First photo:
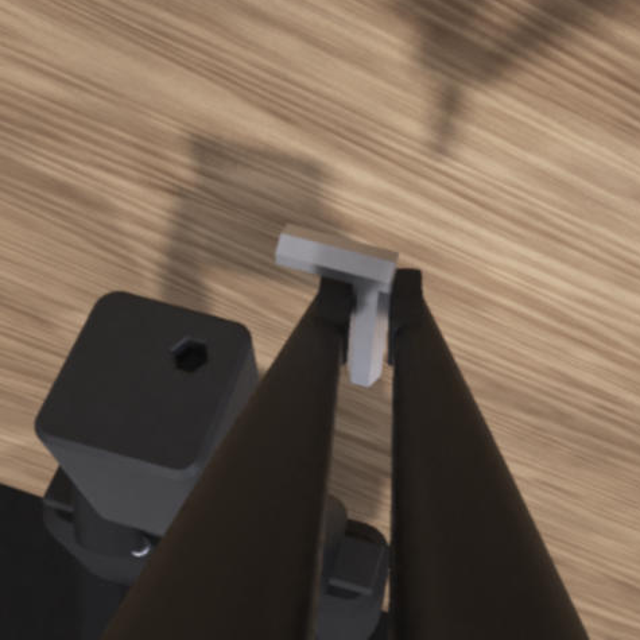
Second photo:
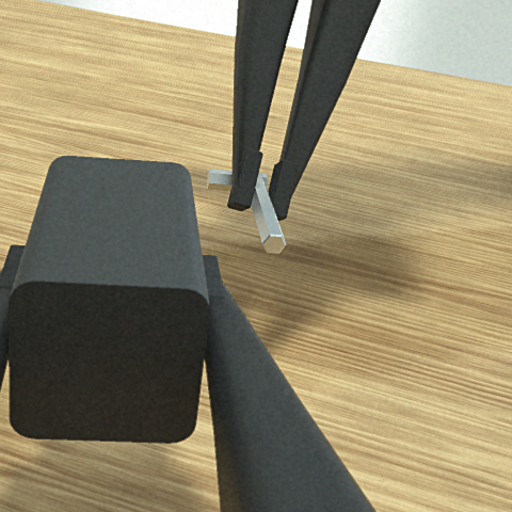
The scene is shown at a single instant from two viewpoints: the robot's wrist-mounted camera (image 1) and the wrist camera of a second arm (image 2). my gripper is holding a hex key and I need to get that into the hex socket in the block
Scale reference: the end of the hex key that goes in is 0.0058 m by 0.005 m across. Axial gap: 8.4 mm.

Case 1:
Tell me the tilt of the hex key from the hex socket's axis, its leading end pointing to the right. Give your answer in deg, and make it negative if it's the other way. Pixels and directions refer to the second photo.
-1
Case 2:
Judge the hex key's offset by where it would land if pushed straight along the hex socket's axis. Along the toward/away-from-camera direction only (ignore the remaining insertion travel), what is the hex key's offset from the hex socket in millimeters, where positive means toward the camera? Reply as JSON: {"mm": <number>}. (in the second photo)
{"mm": -10}
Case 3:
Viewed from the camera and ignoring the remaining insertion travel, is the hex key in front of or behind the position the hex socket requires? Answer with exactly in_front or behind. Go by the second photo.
behind
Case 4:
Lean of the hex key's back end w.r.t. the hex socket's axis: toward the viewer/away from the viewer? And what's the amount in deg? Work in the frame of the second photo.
Away, 1 degree
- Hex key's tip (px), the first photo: (364, 372)
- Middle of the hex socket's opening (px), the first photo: (190, 354)
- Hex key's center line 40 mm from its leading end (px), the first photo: (374, 260)
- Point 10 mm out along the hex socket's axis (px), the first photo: (182, 331)
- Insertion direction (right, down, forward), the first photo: [-0.11, 0.56, 0.82]
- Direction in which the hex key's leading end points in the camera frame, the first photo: [-0.13, 0.57, 0.81]
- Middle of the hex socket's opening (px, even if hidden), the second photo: (141, 246)
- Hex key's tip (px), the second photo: (274, 244)
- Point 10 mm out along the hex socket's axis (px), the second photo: (141, 225)
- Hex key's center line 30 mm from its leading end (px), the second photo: (258, 194)
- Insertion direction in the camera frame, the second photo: [0.06, 0.41, -0.91]
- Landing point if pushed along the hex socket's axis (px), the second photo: (280, 262)
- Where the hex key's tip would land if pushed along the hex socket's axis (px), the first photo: (363, 389)
